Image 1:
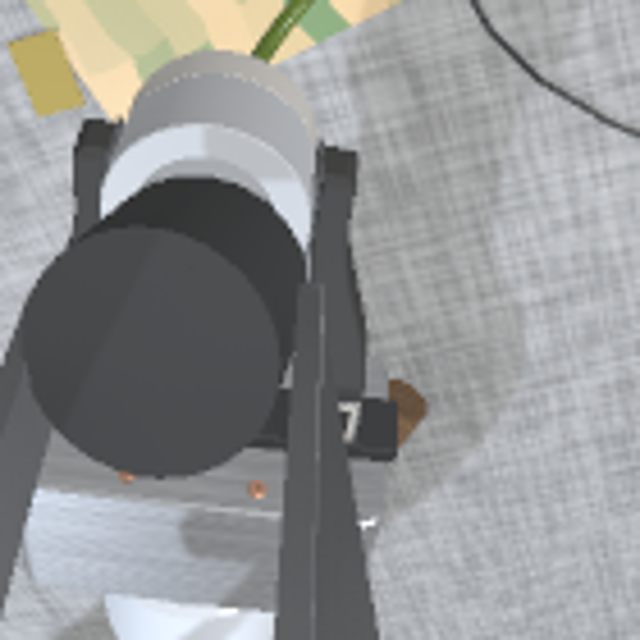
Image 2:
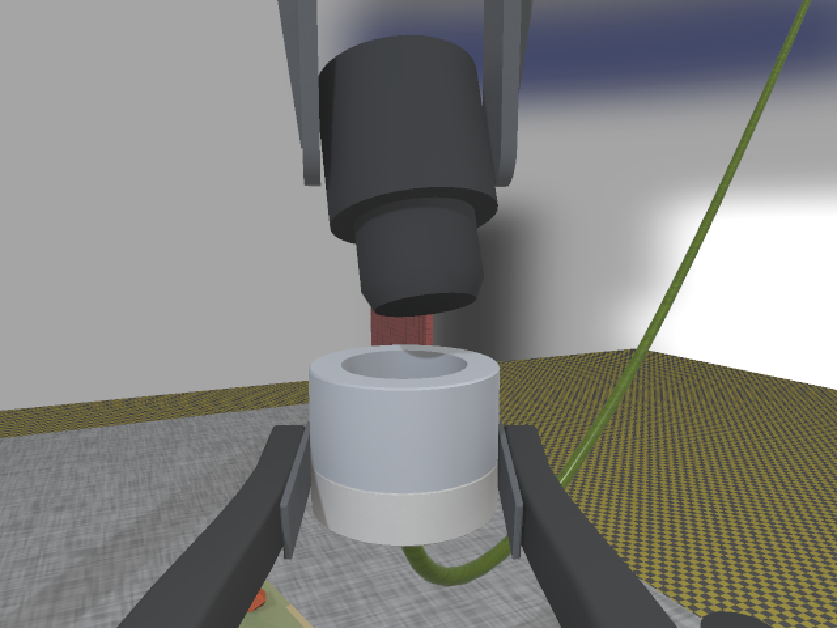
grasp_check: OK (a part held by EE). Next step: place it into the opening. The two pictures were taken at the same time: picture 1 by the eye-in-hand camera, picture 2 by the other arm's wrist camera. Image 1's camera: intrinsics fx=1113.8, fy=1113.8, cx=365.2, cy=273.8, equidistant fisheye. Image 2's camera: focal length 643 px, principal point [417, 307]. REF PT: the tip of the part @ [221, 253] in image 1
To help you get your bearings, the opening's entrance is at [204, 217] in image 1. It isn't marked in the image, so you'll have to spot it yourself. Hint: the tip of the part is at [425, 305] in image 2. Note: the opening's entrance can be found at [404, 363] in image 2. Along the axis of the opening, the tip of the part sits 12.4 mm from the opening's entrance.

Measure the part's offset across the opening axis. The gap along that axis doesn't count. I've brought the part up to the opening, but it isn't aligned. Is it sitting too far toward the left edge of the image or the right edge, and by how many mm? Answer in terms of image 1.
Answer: The right edge, 4.5 mm
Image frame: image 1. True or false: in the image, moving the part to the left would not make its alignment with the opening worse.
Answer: True
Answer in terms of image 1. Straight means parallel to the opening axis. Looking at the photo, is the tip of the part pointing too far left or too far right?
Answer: It's pointing too far right.
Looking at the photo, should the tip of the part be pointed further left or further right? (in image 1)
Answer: It should be pointed further left.
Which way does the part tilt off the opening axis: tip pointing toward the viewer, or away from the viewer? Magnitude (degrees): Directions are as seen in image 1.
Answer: 19 deg away
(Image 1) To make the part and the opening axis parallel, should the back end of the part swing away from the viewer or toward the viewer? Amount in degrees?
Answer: 19 deg away
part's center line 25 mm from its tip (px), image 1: [191, 296]
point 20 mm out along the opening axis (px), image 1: [191, 281]
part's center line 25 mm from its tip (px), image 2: [411, 197]
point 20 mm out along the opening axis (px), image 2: [404, 271]
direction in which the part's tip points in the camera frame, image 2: [0.12, 0.97, -0.20]
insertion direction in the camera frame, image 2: [0.00, 0.99, 0.14]
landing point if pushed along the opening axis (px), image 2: [425, 362]
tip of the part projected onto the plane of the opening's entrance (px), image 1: [228, 215]
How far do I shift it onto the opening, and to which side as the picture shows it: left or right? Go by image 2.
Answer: 4.6 mm to the left
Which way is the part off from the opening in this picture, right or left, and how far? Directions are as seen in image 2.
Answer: Right, 4.6 mm
